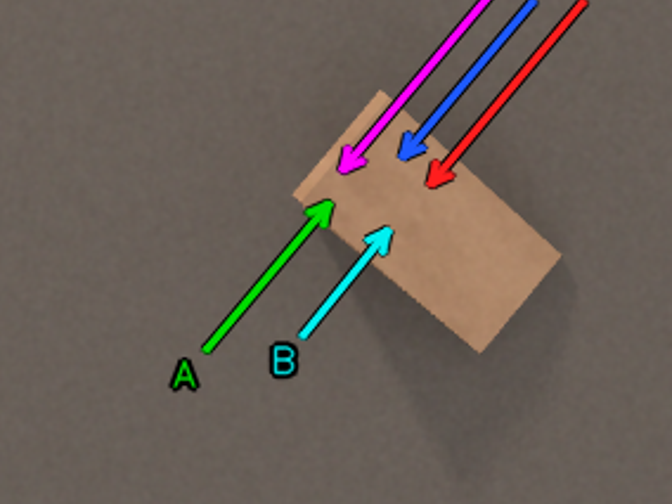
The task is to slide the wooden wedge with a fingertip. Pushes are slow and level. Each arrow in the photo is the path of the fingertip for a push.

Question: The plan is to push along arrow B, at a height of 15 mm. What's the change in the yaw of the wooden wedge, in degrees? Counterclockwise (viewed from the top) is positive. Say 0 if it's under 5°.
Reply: 0
